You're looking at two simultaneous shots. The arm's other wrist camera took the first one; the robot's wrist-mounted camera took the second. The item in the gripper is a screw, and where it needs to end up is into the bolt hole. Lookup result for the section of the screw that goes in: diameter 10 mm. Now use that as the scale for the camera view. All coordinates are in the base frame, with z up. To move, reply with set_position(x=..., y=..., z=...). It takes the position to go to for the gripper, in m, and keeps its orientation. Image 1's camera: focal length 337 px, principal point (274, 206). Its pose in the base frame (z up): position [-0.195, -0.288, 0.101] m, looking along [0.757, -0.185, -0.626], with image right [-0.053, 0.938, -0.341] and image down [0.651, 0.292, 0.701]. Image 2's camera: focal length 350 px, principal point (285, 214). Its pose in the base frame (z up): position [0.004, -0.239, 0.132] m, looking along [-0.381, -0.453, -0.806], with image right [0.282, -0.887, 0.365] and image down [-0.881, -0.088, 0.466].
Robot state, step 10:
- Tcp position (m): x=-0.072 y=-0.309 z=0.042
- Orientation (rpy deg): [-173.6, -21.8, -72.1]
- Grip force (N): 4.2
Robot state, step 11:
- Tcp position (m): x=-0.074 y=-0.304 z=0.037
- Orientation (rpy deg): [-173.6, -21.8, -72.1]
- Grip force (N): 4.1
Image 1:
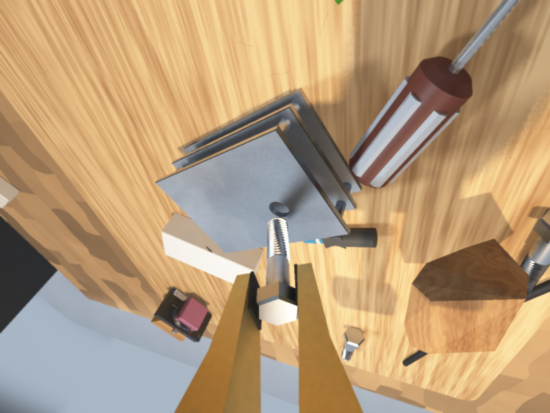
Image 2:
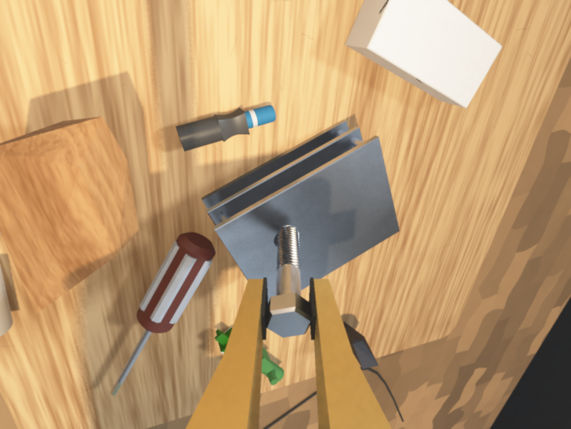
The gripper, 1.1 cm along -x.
set_position(x=-0.085, y=-0.304, z=0.037)
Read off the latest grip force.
4.1 N
